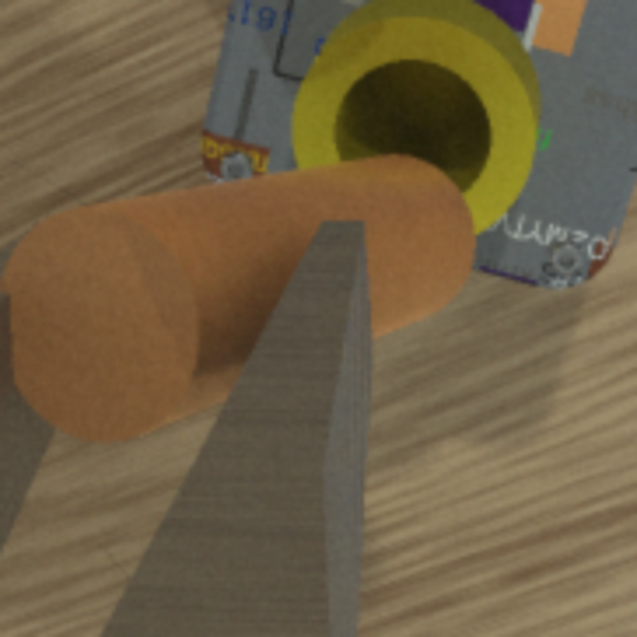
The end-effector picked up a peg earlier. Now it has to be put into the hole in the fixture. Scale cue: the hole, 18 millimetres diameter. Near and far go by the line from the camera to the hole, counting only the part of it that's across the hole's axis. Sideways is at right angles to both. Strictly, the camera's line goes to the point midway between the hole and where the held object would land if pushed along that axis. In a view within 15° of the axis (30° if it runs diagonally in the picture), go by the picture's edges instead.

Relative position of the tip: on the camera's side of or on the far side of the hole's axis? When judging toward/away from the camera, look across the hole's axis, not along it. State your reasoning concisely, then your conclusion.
Tip at [395, 238], hole at [412, 135]
Gap along the axis ≈ 18.2 mm
Pushed straight in, it lands at [414, 180]
Its miss has a component of 42.2 px away from the camera
Scale that way ≈ 8.27 px/mm
Offset = 42.2 / 8.27 = 5.1 mm
Answer: Far side
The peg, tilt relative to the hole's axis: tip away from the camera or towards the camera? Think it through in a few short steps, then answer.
Tip at [395, 238]
50 mm back along its center line: [172, 302]
If it were straight, that would be at [324, 463]
The difference has a component of 85.5 px towards the camera
At about 10.94 px/mm, that's 85.5 / 10.94 = 7.8 mm
Its back end leans asin(7.8 / 50) = 9° that way, so its tip points away from the camera
Answer: Away
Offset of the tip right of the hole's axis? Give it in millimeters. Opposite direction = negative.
1.9
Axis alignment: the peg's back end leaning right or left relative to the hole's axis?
Left
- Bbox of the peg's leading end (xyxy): [319, 154, 475, 322]
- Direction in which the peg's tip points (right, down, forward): [0.24, -0.14, 0.96]
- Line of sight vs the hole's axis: 19 degrees
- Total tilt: 21 degrees
